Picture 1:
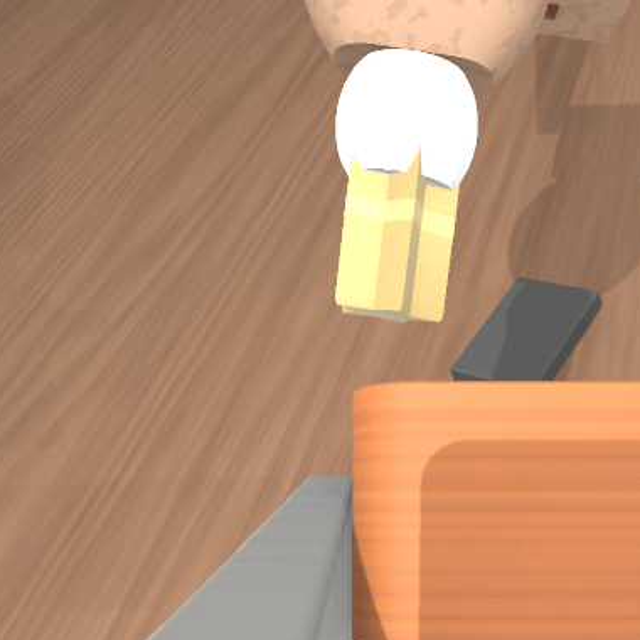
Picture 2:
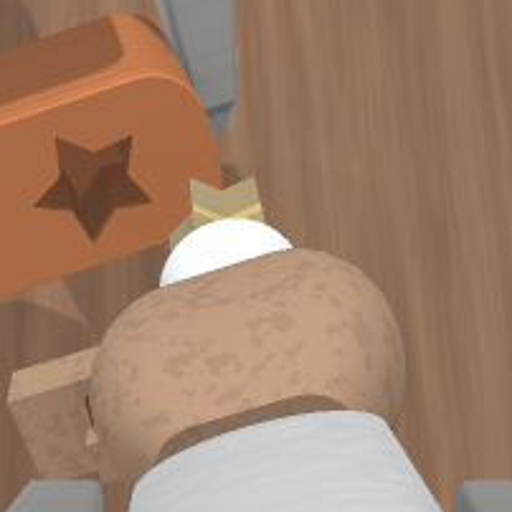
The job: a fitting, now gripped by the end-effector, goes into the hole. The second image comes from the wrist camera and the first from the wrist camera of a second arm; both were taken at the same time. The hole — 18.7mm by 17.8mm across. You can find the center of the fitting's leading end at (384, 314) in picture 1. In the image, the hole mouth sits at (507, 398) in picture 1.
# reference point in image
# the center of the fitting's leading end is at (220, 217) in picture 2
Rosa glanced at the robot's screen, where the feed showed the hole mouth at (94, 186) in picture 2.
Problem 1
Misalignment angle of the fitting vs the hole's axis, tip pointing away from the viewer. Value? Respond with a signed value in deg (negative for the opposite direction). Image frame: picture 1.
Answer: 6
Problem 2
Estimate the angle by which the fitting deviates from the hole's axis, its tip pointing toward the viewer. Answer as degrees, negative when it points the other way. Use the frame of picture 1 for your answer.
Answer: -6
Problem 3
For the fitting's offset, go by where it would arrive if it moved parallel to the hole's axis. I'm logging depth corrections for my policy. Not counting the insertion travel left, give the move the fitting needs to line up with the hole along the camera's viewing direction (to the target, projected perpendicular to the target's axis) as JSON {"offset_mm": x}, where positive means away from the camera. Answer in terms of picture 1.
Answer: {"offset_mm": -5.4}
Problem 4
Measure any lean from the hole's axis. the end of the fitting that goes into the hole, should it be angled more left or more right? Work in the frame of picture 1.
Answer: right
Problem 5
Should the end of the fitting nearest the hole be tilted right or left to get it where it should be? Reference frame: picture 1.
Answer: right
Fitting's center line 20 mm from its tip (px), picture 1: (402, 164)
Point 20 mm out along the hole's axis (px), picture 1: (507, 243)
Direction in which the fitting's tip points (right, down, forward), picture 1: [-0.13, 0.99, 0.08]
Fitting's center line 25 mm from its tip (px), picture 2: (231, 289)
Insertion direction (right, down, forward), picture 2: [-0.17, -0.60, 0.78]
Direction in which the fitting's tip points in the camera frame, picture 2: [-0.02, -0.54, 0.84]
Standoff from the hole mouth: 12.0 mm
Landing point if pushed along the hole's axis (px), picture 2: (204, 184)
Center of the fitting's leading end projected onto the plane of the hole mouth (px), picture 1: (384, 403)
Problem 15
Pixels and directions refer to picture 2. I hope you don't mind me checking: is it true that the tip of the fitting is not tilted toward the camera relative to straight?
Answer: Yes
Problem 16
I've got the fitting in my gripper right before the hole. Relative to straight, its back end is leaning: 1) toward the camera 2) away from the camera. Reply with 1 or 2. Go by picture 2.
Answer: 1
